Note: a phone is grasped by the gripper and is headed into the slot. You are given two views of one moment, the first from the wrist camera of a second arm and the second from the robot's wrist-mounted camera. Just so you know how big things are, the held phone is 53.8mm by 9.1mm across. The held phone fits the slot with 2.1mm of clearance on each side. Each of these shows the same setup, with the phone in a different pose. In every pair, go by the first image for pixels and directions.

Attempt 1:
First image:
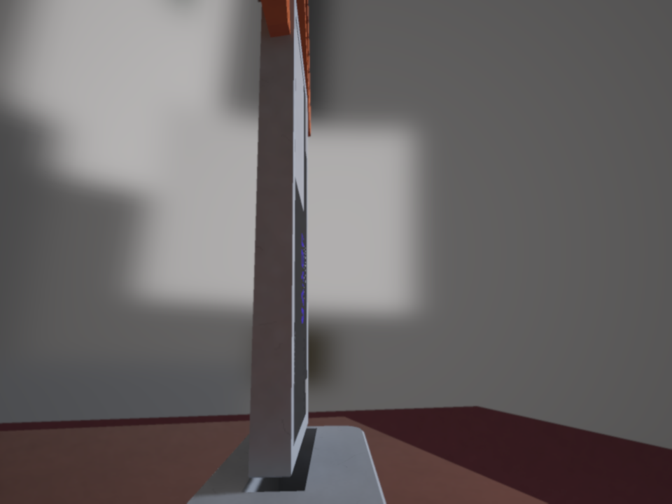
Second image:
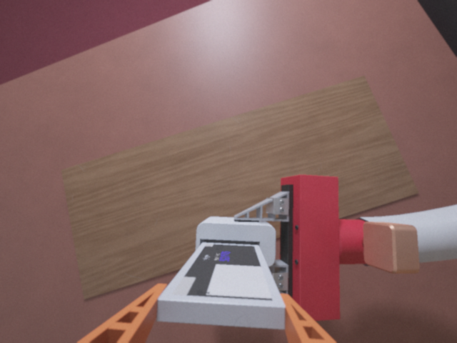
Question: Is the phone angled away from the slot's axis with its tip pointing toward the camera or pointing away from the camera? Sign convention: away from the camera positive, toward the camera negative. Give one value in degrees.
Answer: 0
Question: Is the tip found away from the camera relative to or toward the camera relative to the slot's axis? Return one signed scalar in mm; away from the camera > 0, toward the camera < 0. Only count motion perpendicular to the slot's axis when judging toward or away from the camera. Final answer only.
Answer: -1
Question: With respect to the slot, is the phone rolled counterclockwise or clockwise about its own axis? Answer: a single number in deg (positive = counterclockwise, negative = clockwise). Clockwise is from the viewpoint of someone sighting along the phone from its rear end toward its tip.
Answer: 0
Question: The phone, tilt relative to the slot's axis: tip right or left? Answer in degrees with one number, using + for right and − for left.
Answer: 0
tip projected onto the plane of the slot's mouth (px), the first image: (285, 452)

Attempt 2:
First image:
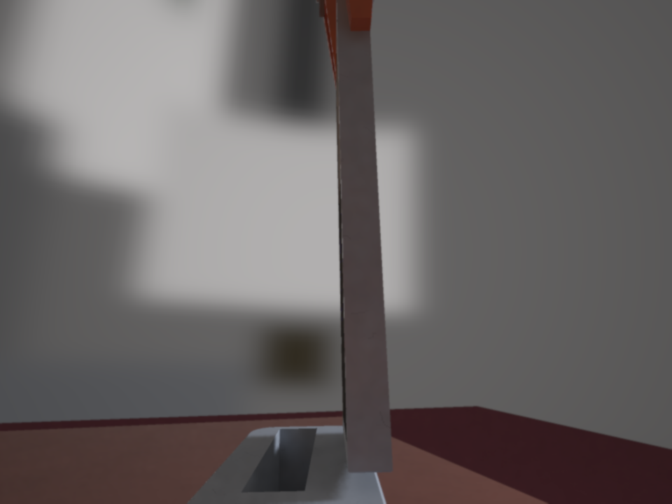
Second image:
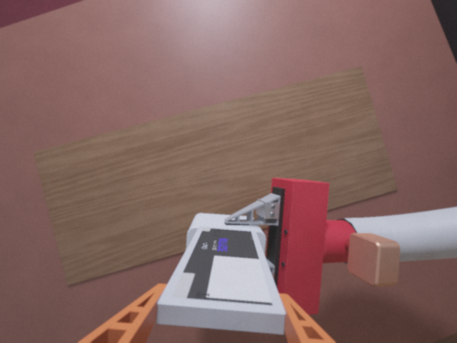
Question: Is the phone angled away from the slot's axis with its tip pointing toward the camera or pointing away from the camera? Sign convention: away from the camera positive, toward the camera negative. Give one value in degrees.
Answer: -3
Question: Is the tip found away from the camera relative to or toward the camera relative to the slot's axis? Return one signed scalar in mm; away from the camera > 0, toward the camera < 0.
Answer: -6
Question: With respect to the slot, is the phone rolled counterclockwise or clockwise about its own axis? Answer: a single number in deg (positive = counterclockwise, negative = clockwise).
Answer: 0
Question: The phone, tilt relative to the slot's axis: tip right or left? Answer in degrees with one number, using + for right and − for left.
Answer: 0
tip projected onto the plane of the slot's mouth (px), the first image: (362, 456)

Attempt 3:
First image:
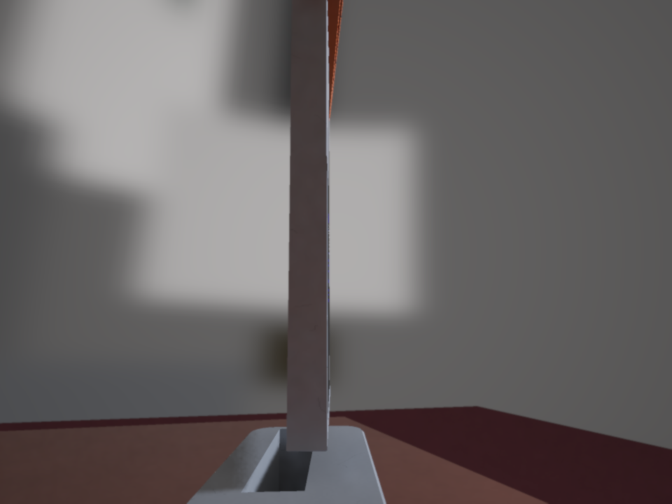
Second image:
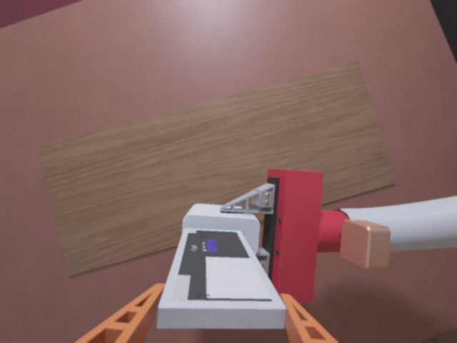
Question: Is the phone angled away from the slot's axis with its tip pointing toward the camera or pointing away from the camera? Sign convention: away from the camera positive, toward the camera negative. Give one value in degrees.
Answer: 4
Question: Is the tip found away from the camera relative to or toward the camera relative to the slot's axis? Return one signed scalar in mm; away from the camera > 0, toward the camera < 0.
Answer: 2
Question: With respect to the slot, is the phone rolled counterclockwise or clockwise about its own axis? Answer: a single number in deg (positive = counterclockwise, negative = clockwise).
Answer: 0
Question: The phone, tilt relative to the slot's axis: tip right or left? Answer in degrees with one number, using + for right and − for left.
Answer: 0
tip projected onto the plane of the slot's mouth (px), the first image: (313, 449)

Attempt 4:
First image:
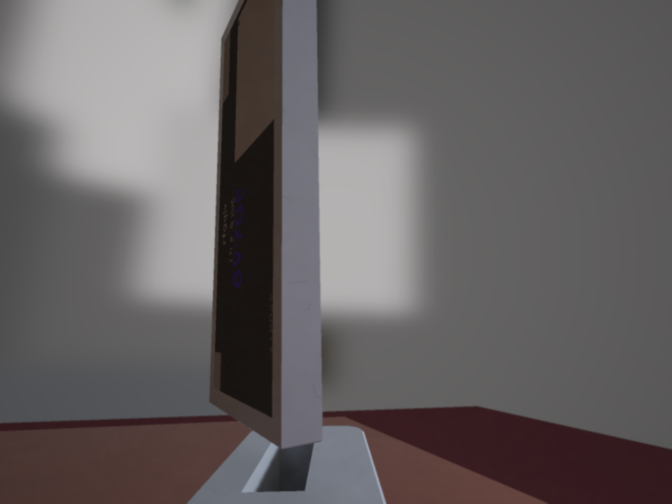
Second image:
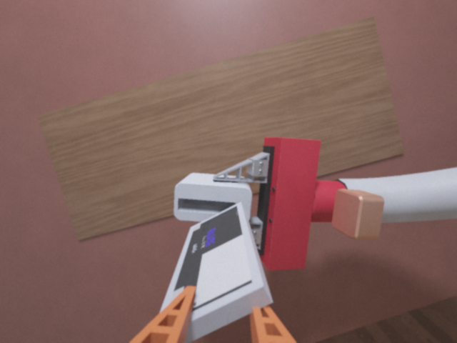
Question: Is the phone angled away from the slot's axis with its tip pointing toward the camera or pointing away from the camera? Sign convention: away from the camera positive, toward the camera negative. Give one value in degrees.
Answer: 3
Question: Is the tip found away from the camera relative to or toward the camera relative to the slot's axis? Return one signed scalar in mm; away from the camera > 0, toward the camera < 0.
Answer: -11
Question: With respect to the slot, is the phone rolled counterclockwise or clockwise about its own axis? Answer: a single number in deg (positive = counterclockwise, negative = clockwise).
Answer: 32
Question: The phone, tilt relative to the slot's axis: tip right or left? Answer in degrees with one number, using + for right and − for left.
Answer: 1
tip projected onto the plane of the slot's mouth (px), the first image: (253, 467)

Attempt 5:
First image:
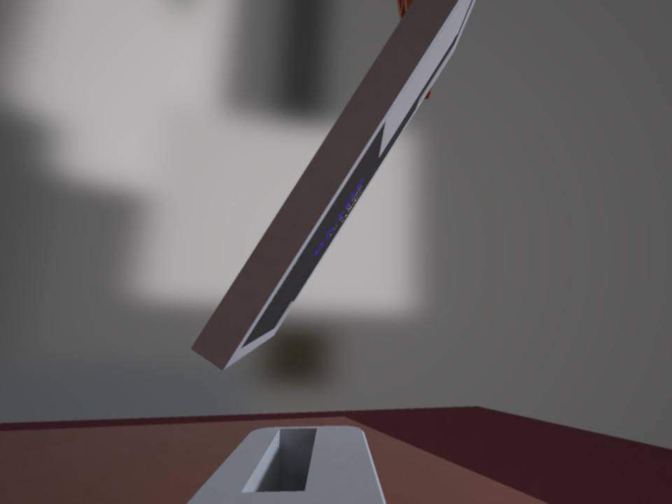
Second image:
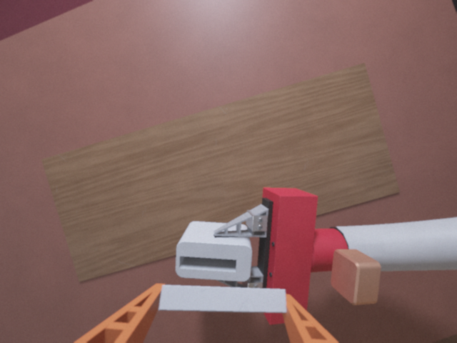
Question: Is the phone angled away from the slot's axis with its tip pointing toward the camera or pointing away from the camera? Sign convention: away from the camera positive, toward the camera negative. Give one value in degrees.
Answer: 17
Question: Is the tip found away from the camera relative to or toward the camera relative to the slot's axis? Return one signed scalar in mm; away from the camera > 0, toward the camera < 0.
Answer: 3
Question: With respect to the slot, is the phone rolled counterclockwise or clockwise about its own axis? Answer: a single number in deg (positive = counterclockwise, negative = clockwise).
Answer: -1
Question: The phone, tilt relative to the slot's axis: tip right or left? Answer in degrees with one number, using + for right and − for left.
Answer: -31
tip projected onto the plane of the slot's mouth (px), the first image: (237, 452)
